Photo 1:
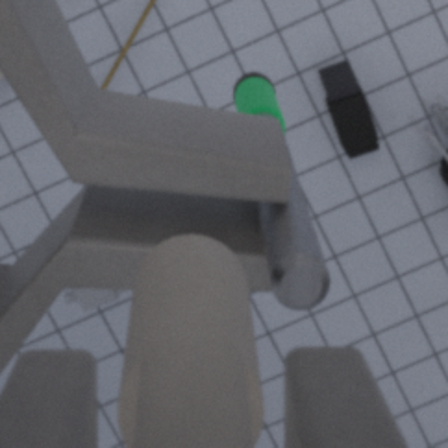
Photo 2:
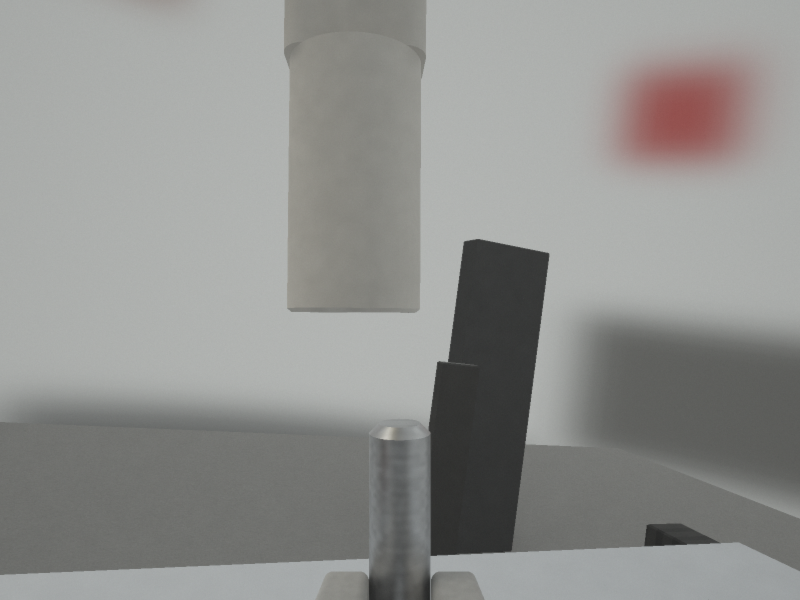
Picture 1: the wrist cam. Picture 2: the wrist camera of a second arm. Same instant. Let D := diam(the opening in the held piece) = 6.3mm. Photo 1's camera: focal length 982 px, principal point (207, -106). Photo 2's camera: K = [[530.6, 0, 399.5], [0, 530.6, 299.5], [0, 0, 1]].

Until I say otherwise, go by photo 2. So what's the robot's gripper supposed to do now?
Move the held piece 4 mm right and 11 mm away from the camera. Then guide it straight on.
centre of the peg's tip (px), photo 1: (301, 285)
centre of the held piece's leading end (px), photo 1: (190, 289)
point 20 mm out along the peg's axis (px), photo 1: (328, 394)
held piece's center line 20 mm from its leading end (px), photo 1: (190, 419)
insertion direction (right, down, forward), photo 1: [-0.01, -0.03, 1.00]
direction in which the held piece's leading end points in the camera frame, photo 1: [-0.02, -0.04, 1.00]
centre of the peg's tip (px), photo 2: (399, 423)
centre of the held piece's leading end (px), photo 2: (354, 312)
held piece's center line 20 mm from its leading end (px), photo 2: (356, 55)
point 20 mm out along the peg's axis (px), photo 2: (399, 219)
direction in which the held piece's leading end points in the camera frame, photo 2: [-0.01, 1.00, -0.03]
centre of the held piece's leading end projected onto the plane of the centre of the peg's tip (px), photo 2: (354, 454)
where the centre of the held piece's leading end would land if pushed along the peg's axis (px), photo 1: (191, 241)
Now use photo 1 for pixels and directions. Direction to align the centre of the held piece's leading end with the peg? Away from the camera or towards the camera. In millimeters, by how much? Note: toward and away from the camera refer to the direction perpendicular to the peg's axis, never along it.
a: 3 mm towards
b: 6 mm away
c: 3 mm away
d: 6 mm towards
b
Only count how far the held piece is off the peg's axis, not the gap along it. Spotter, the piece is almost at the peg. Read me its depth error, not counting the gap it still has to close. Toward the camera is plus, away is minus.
+6 mm
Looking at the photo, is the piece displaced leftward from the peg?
Yes
